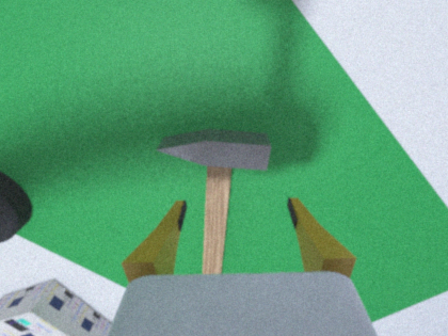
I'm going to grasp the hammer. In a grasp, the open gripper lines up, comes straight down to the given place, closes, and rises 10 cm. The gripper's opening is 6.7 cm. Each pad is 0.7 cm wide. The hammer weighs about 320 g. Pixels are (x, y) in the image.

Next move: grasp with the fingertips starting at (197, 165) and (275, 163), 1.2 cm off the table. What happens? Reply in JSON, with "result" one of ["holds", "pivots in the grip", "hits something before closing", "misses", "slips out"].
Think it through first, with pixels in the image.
Way in: clear.
The fingers overlap it by 1.1 cm from their tips.
Width at the pads: 4.9 cm
Once gripped, the pads press on it about 5° from head-on.
Weight: about 320 g
Center of mass: (222, 163), 1.6 cm horizontally from the middle of where it's gripped
The pads can hold that.
Answer: {"result": "holds"}
